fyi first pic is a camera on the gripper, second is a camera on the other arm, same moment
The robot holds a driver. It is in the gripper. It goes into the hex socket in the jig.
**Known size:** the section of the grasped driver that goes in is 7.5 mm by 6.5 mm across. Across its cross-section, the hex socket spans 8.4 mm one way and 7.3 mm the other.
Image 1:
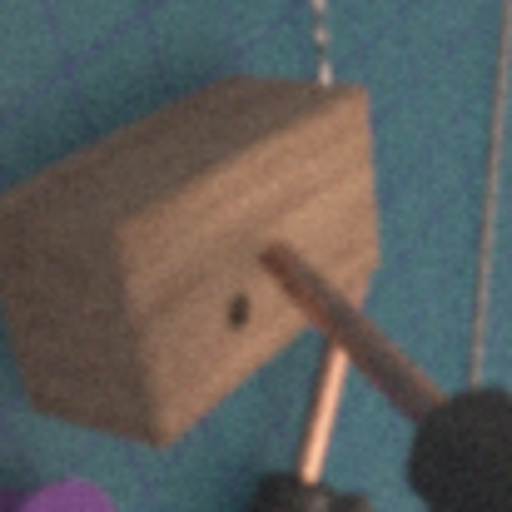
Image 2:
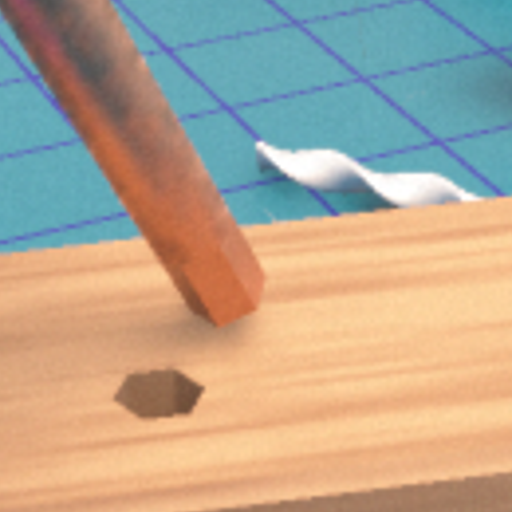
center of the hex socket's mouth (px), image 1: [238, 312]
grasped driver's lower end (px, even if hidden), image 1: [273, 254]
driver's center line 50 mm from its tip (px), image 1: [431, 412]
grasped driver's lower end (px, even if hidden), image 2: [230, 296]
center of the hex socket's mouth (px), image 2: [158, 393]
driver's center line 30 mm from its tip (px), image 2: [97, 75]
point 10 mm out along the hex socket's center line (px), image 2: [157, 297]
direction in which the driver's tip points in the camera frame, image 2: [0.41, 0.51, 0.76]
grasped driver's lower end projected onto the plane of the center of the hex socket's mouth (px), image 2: [230, 329]
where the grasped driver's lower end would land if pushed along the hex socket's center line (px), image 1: [258, 251]
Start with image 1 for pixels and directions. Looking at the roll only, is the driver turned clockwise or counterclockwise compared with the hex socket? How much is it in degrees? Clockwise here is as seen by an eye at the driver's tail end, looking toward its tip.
0 degrees
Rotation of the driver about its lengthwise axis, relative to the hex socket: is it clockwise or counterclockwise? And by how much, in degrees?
0 degrees
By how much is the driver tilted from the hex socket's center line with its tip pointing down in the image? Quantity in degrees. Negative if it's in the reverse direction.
-25
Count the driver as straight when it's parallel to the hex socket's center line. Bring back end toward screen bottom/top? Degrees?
Toward screen top, 25°
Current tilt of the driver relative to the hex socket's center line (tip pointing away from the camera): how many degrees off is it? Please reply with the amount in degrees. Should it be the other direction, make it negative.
+15
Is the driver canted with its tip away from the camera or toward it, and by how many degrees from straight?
Tip away from the camera, 15°
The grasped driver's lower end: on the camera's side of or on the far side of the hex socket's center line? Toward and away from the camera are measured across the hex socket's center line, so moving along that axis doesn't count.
far side
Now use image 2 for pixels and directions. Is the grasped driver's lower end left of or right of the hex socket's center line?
right
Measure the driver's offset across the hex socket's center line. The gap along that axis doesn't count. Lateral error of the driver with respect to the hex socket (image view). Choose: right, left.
Right
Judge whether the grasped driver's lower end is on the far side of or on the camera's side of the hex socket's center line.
far side
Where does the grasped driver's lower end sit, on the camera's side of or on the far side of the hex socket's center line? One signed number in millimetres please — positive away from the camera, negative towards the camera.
+10.2
